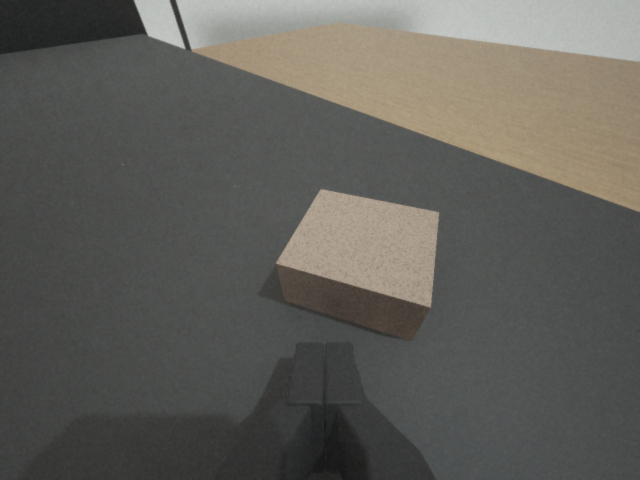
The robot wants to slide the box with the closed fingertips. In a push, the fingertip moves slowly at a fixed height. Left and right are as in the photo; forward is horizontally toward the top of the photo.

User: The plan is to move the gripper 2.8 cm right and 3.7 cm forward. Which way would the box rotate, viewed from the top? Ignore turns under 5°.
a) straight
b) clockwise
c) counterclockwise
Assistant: c

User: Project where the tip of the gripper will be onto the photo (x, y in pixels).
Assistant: [379, 290]

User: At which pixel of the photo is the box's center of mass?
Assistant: [361, 256]

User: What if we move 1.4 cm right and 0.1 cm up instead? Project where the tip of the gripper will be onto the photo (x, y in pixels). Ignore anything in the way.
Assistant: [359, 368]

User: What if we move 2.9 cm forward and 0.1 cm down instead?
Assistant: [324, 308]

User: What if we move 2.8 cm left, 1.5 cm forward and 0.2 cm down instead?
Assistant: [261, 336]
